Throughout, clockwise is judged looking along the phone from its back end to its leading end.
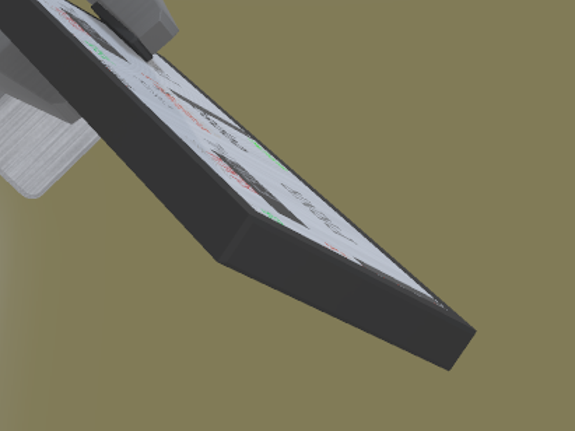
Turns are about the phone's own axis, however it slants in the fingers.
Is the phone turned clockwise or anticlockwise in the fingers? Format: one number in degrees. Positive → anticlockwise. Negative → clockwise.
-17

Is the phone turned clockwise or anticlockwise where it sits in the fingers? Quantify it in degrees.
17 degrees clockwise
